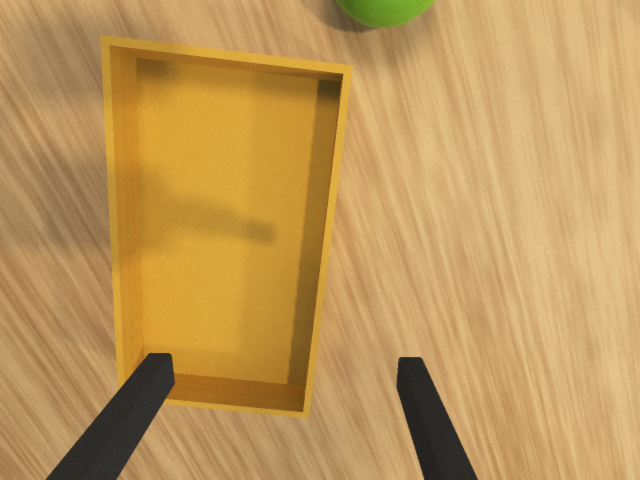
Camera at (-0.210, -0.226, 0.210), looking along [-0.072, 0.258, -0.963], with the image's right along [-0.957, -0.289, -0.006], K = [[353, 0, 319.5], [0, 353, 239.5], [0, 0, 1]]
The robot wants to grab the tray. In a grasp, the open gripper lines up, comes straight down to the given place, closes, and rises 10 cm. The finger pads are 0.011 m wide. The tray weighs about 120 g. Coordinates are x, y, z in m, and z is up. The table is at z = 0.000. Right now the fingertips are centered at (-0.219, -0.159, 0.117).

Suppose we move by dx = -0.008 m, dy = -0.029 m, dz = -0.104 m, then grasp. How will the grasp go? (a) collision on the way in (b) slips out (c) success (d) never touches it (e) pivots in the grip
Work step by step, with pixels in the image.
Open fingertips: (273, 215) and (390, 217)
Their height above the table: 0.013 m
Way in: clear.
The fingers overlap it by 0.014 m from their tips.
Width at the pads: 0.004 m
Once gripped, the pads press on it head-on.
Weight: about 120 g
Center of mass: (229, 244), 0.062 m horizontally from the middle of where it's gripped
The pads can hold that.
Answer: c

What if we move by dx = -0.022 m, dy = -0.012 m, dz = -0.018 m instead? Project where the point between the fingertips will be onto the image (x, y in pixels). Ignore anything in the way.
(360, 323)

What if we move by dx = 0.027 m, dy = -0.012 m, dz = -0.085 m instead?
(258, 235)

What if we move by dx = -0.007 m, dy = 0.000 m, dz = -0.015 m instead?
(308, 345)

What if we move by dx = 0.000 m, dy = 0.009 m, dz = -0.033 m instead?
(288, 336)
